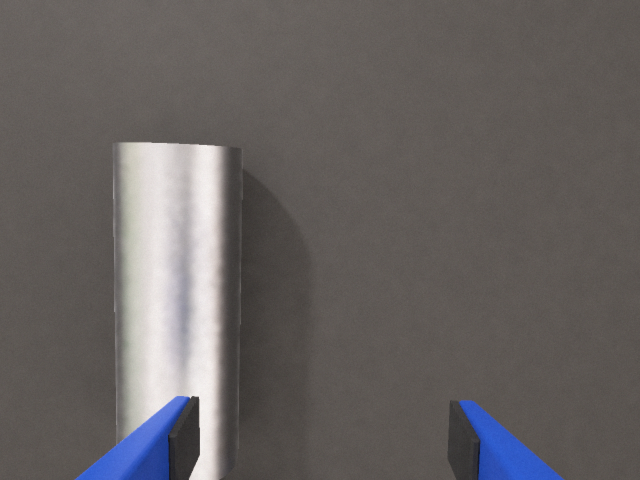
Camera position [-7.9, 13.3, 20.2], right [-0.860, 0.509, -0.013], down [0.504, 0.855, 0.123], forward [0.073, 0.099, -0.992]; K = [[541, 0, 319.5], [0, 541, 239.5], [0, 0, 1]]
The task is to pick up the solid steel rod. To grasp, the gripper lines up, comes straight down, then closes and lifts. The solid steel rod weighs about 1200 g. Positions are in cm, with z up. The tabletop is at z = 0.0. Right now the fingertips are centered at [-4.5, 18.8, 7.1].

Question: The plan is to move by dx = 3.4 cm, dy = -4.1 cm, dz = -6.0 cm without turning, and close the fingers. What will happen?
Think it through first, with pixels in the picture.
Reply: Open fingertips: [100, 300] and [274, 303]
Their height above the table: 1.1 cm
Way in: clear.
The fingers overlap it by 3.1 cm from their tips.
Width at the pads: 4.1 cm
Once gripped, the pads press on it head-on.
Weight: about 1200 g
Center of mass: [179, 308], 0.1 cm horizontally from the middle of where it's gripped
The pads can hold that.
Answer: It's held firmly, and lifts cleanly.

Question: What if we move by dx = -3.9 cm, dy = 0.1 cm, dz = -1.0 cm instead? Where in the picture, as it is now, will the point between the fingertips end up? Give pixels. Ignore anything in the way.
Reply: [450, 342]

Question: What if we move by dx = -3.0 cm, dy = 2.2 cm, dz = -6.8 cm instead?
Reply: [424, 353]

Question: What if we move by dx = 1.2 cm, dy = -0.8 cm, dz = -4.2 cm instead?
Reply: [279, 365]

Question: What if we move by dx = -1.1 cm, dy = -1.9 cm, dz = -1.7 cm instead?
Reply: [324, 324]

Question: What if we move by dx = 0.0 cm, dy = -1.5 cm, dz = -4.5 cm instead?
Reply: [302, 327]

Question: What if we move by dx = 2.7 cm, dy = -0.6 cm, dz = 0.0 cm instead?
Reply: [220, 460]

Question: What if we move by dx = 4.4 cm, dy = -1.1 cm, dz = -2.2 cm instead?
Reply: [178, 434]
